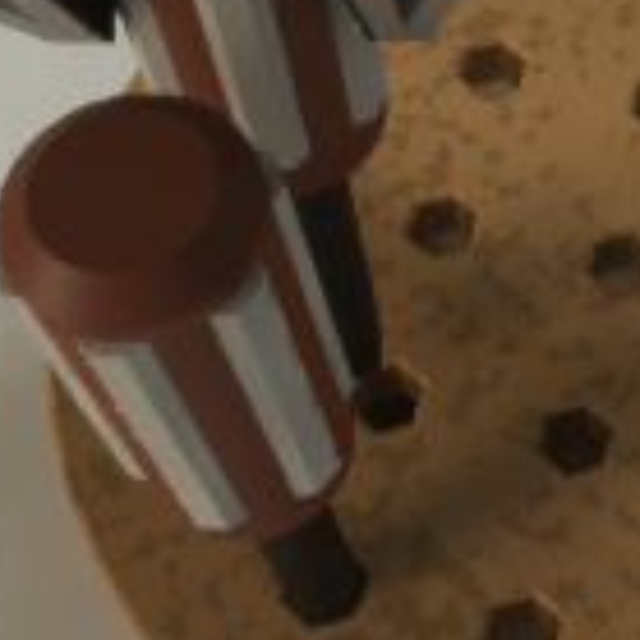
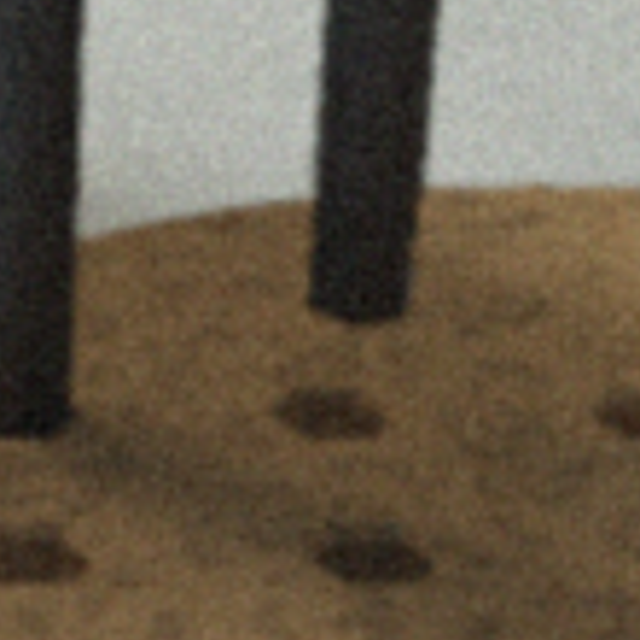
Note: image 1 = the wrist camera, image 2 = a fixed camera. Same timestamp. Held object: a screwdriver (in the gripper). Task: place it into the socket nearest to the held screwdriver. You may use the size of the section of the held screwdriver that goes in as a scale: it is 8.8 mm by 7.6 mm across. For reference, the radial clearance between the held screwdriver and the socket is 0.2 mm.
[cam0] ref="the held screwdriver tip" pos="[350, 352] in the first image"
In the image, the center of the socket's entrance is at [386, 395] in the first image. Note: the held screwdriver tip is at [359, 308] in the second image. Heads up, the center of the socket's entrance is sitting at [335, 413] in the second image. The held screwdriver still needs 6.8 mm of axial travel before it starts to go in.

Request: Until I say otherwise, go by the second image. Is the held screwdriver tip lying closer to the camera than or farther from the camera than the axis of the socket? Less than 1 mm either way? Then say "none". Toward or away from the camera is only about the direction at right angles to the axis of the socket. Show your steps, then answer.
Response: The second image: tip at [359, 308], socket at [335, 413]
The first image: tip at [350, 352], socket at [386, 395]
Let g be the gap along the axis, d the offset away from the second image's camera, and s the offset to the right in the second image
s ≈ 1.2 mm
In the second image it looks 8.1 mm out along the axis: 0.91 g + 0.41 d = 8.1
In the first image it looks -2.6 mm across the axis (right is positive): -0.75 d + 0.66 s = -2.6
Solving: g = 6.9 mm, d = 4.5 mm
Answer: farther

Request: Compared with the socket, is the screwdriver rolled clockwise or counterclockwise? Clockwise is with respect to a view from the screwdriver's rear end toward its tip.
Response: counterclockwise
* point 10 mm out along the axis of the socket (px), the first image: [376, 363]
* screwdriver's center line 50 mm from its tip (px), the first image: [294, 148]
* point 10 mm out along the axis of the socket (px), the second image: [343, 292]
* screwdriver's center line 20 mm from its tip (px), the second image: [377, 63]
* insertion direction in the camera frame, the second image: [-0.01, 0.90, 0.44]
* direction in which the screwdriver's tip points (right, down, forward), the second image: [-0.01, 0.89, 0.47]
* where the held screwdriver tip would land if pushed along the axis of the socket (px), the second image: [353, 389]
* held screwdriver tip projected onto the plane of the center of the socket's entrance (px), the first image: [357, 374]

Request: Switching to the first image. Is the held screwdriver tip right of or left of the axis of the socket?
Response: left

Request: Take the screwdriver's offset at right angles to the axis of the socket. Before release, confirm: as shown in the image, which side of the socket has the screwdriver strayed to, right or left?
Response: Left

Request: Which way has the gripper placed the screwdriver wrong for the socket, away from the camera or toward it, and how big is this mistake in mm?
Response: Away from the camera, 4.0 mm.

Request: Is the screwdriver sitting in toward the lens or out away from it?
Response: out
